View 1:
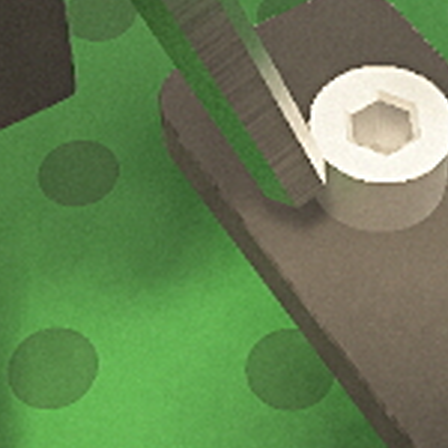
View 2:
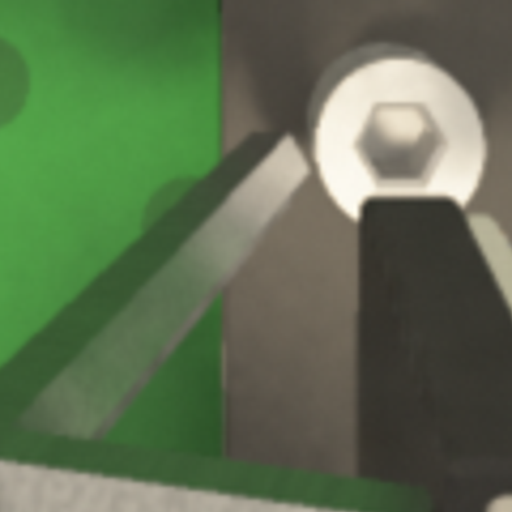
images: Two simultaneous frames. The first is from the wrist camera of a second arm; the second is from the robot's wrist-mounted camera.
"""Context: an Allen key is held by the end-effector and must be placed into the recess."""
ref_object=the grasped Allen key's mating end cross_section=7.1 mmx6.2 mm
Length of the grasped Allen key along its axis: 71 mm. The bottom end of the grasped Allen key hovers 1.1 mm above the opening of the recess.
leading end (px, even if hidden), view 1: [295, 177]
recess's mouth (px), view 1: [382, 122]
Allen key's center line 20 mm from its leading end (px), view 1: [240, 88]
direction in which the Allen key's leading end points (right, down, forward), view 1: [0.24, 0.41, 0.88]
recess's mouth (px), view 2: [400, 145]
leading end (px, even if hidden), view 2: [272, 166]
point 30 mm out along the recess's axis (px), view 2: [465, 238]
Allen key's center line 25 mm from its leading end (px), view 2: [195, 248]
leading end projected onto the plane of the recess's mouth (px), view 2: [271, 163]
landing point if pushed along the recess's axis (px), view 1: [296, 183]

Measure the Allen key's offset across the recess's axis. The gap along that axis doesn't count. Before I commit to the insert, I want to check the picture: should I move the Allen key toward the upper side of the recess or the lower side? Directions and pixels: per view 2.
Move it toward the upper side in the picture.

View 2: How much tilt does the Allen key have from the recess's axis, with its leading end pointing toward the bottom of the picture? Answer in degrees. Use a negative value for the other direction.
-1.2

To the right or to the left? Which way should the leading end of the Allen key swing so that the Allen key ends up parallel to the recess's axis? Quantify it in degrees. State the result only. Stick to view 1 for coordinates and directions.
13.3 degrees left

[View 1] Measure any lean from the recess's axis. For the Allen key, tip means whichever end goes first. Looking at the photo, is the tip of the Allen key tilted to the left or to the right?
To the right.
